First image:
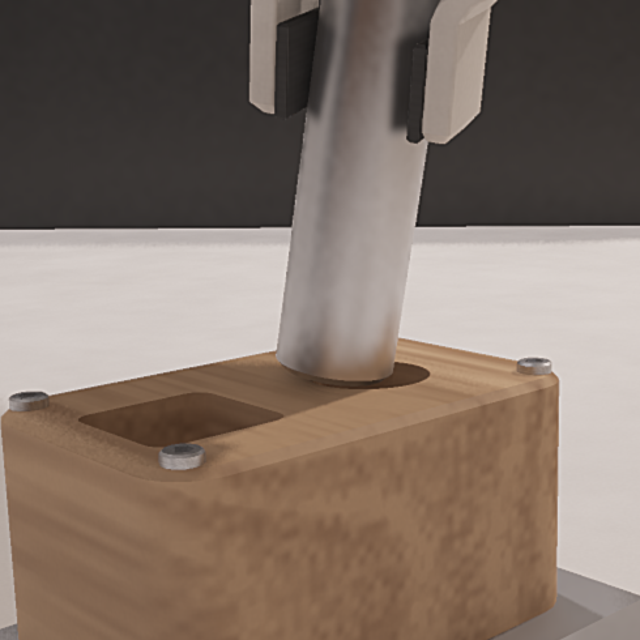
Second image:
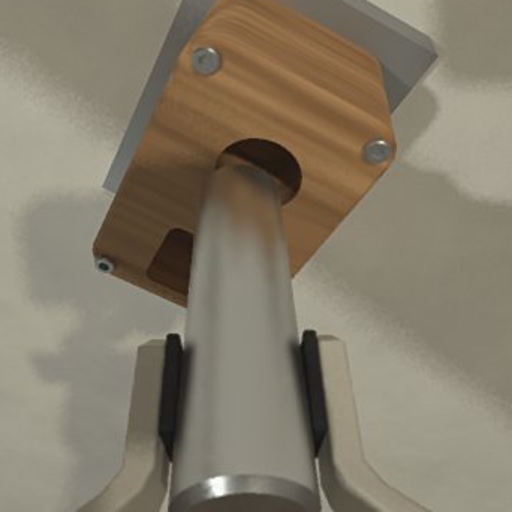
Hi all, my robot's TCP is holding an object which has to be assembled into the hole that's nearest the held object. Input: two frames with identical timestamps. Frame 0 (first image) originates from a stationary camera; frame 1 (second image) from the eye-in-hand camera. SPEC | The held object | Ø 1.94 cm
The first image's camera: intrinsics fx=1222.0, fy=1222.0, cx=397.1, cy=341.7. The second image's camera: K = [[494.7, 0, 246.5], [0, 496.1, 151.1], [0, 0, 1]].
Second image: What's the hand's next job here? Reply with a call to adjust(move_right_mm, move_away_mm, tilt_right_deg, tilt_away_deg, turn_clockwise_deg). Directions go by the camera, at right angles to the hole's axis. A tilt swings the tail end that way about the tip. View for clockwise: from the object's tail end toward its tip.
adjust(3.3, -5.6, -9, 2, 0)
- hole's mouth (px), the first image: (368, 374)
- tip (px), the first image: (333, 370)
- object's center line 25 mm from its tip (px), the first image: (354, 220)
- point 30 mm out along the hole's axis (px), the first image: (365, 194)
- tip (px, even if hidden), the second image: (238, 195)
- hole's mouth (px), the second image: (257, 176)
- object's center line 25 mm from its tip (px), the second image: (240, 273)
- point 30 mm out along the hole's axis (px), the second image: (237, 271)
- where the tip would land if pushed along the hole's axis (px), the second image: (239, 191)
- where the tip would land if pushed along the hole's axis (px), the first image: (333, 379)
